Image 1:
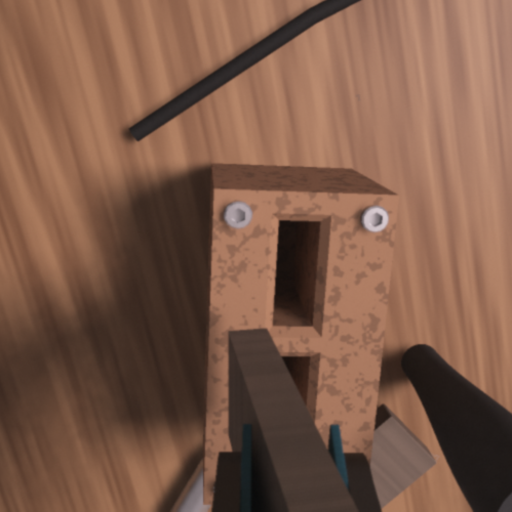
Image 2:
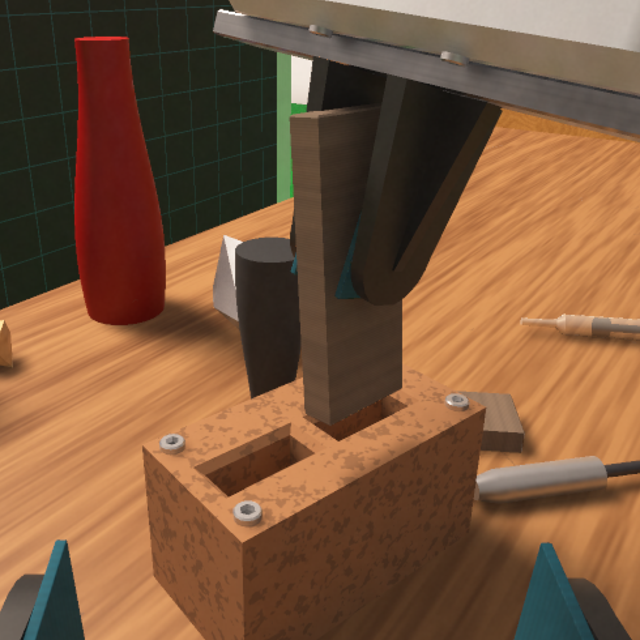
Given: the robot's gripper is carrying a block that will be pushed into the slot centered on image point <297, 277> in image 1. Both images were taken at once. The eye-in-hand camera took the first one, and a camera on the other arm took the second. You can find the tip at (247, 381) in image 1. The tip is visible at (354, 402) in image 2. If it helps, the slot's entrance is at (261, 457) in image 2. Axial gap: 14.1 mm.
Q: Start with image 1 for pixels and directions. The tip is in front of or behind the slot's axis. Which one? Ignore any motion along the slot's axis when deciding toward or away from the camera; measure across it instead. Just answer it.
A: Behind

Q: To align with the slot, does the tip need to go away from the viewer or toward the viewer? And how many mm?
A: Toward, 14 mm

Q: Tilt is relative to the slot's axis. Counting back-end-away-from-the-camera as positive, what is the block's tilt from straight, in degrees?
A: 2.0 degrees

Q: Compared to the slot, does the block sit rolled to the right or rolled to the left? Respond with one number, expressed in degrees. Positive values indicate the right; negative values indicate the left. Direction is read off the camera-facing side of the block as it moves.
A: -2.5

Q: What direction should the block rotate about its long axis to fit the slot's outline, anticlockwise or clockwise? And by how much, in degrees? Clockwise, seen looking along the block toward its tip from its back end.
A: Clockwise, 2.5 deg

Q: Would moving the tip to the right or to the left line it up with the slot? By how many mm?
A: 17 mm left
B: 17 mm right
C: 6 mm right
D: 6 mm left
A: B

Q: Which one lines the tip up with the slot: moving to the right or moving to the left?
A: Right

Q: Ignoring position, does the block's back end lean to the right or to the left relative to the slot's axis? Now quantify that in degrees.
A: Right, 5.5 deg

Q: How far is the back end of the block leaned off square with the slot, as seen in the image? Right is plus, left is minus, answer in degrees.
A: 5.5°

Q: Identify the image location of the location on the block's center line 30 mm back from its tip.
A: (279, 474)

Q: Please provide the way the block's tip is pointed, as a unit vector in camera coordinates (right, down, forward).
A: [-0.19, -0.23, 0.95]

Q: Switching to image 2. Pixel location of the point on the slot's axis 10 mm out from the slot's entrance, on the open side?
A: (260, 422)

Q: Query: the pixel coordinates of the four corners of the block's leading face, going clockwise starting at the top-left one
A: (307, 414), (376, 380), (399, 389), (330, 426)

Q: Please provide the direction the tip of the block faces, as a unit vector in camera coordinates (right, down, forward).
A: [0.06, 0.95, 0.32]

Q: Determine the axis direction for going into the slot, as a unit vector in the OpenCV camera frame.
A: [0.01, 0.92, 0.39]

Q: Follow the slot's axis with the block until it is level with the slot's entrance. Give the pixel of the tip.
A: (352, 451)

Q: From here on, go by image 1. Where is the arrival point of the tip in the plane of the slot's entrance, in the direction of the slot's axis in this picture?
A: (242, 351)

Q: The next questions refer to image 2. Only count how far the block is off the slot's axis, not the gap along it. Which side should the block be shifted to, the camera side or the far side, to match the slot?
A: The camera side, 4 mm.

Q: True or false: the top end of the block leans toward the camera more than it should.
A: False

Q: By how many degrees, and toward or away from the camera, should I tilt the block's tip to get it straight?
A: 4.5 degrees, away from the camera.
